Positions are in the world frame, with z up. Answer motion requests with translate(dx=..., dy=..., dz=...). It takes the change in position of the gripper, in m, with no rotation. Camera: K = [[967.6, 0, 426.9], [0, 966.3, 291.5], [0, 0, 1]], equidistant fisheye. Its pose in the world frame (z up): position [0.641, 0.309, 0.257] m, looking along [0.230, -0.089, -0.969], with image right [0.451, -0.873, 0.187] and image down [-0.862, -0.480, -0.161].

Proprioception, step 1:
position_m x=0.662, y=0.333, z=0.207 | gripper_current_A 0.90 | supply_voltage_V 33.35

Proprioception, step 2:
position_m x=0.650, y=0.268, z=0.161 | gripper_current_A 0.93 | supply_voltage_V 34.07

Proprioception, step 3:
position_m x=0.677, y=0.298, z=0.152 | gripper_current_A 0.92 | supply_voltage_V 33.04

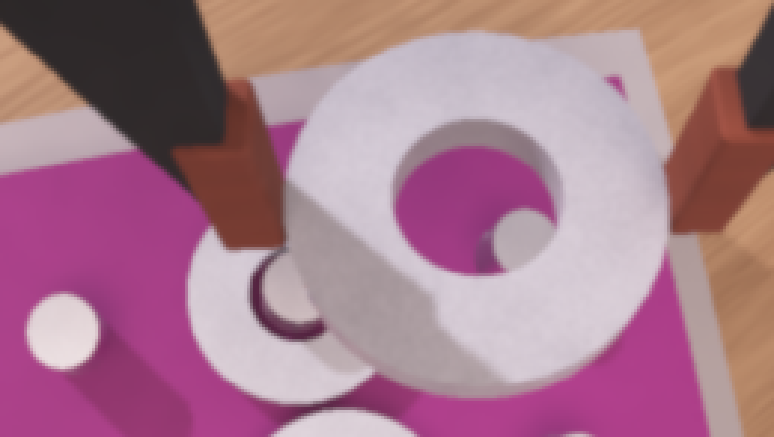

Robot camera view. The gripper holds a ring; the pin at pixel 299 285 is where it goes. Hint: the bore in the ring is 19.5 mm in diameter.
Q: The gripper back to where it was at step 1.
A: translate(dx=-0.015, dy=0.035, dz=0.055)

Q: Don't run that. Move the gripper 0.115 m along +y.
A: translate(dx=0.000, dy=0.115, dz=0.000)
